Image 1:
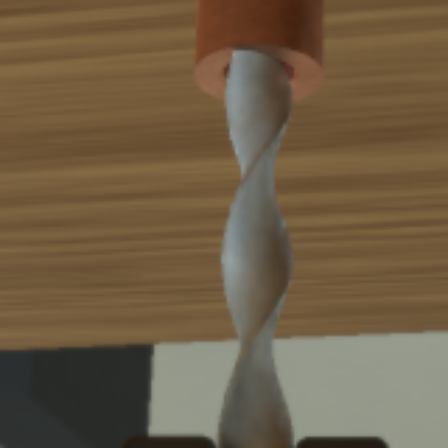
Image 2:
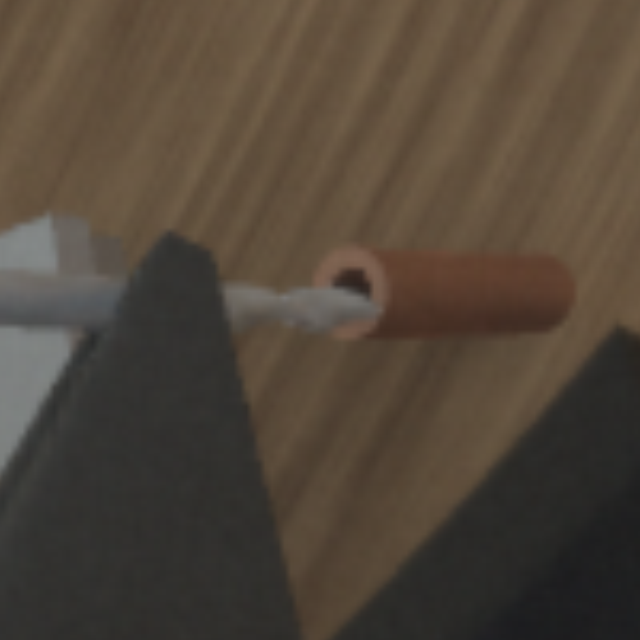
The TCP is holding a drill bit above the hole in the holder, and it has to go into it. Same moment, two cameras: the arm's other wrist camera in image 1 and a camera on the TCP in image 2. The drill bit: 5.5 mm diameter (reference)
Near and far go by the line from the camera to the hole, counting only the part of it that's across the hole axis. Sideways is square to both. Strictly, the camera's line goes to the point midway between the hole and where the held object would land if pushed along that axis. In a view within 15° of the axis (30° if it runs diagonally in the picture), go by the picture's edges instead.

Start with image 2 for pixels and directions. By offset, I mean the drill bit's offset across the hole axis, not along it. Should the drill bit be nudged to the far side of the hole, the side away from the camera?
Yes

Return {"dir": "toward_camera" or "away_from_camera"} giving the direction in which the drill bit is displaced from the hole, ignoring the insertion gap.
{"dir": "toward_camera"}

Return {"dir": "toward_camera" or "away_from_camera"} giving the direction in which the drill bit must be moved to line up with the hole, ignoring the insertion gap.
{"dir": "away_from_camera"}

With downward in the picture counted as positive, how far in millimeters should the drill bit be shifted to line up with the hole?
-2 mm

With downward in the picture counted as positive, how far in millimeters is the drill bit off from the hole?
+2 mm

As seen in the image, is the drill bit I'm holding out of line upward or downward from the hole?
downward
